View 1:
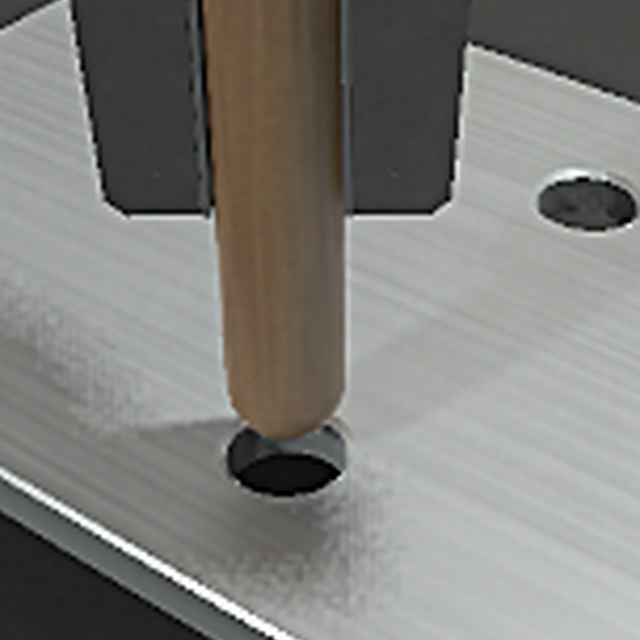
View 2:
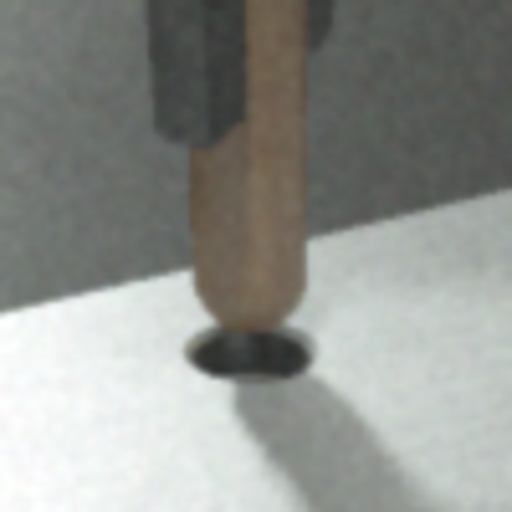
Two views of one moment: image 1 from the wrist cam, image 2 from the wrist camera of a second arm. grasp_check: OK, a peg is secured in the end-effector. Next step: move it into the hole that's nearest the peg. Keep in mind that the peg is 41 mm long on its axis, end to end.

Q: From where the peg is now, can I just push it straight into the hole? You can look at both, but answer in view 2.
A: Yes. It's lined up and straight, so push it straight in.
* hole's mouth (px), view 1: (286, 448)
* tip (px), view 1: (287, 424)
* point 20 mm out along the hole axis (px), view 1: (276, 221)
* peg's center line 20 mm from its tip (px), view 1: (278, 191)
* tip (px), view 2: (250, 325)
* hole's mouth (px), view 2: (251, 351)
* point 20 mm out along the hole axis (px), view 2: (246, 112)
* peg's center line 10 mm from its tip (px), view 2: (248, 207)
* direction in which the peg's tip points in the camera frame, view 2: [0.09, 0.92, 0.39]
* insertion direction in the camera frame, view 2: [0.10, 0.92, 0.38]
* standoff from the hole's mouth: 2.3 mm
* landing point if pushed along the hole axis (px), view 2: (251, 352)
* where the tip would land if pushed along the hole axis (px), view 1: (288, 448)
